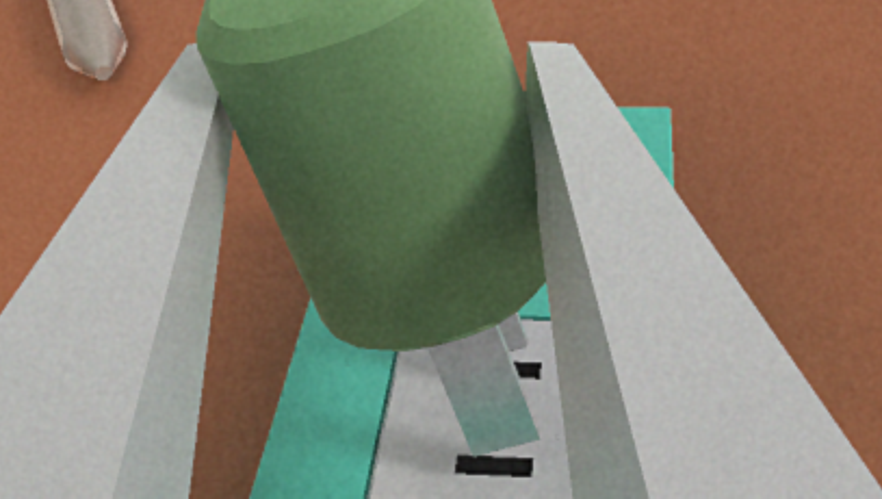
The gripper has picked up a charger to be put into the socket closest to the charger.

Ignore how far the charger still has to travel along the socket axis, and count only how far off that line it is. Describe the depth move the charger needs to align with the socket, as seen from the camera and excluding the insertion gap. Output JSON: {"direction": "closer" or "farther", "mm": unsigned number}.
{"direction": "farther", "mm": 1.6}

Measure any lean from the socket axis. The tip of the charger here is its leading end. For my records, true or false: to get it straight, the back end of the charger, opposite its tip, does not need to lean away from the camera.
True

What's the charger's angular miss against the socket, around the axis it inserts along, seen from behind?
9 degrees counterclockwise

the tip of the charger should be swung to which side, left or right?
left

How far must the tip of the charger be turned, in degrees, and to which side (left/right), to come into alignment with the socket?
13 degrees, left

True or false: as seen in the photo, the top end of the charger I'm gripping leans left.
True
